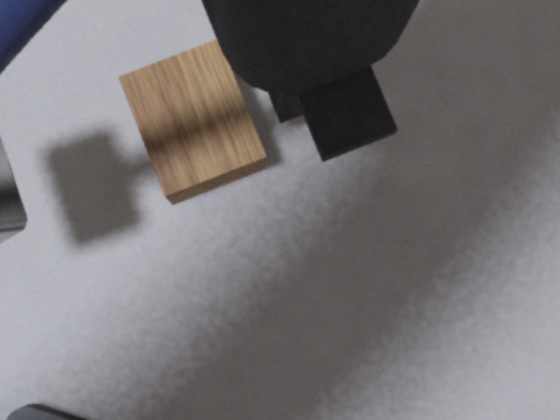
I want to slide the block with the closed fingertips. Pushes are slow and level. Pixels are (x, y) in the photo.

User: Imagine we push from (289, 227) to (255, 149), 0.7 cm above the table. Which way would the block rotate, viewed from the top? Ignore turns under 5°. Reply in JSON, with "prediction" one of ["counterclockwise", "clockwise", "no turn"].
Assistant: {"prediction": "counterclockwise"}
